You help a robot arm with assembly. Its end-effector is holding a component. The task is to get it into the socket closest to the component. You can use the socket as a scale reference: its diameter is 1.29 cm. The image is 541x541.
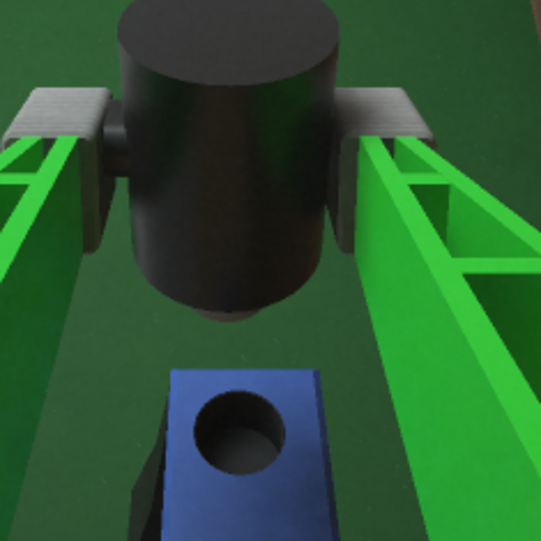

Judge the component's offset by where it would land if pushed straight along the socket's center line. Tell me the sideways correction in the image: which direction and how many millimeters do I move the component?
Right, 2 mm

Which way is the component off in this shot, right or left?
It's off to the left.
